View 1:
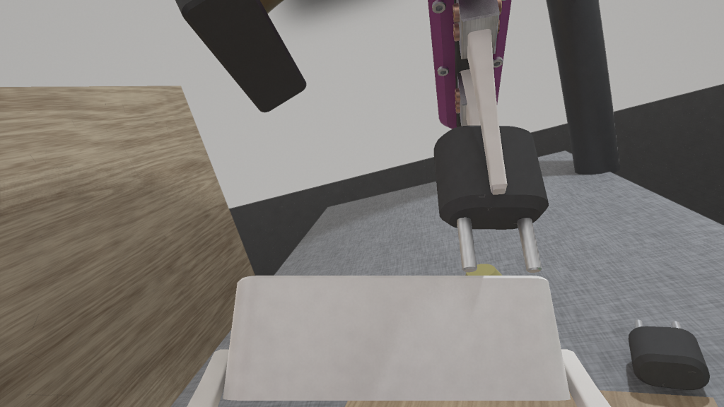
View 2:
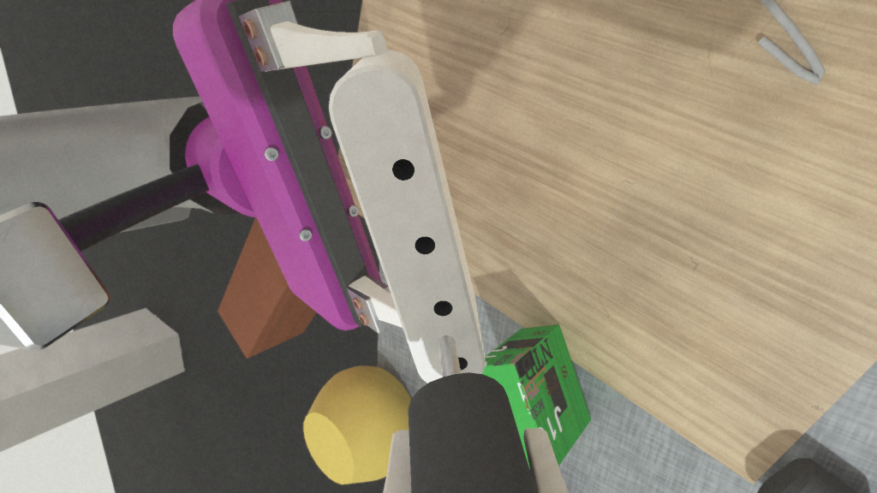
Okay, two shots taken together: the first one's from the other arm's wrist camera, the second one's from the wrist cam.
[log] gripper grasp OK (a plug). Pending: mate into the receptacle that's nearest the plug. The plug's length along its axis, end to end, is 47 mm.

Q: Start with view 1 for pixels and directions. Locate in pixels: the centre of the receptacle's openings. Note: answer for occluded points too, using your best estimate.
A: (477, 283)

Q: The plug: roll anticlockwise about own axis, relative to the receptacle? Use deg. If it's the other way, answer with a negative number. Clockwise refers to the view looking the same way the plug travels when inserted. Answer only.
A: 0.0

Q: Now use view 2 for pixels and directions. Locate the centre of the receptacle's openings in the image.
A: (451, 337)

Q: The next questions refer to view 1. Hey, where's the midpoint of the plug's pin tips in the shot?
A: (502, 270)

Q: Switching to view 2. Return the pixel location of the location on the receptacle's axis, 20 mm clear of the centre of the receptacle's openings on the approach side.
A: (455, 394)

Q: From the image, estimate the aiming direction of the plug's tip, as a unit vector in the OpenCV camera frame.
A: [-0.09, -0.46, 0.88]

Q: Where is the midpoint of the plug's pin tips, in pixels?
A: (454, 368)

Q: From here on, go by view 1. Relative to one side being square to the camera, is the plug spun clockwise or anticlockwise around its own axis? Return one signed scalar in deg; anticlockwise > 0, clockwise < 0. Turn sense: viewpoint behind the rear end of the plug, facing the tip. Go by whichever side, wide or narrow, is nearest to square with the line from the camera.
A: 20.6

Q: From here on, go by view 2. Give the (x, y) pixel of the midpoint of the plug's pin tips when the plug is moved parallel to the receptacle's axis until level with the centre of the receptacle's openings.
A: (453, 359)

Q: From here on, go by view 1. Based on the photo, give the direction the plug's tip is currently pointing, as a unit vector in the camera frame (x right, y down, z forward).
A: [-0.01, 0.89, -0.45]

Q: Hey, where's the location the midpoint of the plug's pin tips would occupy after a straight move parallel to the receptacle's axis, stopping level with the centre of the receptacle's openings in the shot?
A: (503, 282)

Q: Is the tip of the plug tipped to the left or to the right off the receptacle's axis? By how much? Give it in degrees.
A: Right, 0.9°

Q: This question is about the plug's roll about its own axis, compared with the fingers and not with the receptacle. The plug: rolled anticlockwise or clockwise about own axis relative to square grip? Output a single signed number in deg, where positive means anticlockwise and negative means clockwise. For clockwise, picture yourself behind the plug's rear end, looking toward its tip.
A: 13.6

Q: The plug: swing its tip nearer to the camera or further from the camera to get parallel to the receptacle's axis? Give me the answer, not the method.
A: Further

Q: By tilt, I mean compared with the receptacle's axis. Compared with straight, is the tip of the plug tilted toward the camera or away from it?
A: The tip is tilted 4.0° toward the camera.

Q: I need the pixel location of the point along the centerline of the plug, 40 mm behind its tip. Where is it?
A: (483, 157)

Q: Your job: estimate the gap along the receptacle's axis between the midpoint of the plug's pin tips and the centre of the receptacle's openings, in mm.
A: 3.5 mm

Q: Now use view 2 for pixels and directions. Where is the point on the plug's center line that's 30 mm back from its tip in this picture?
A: (471, 469)
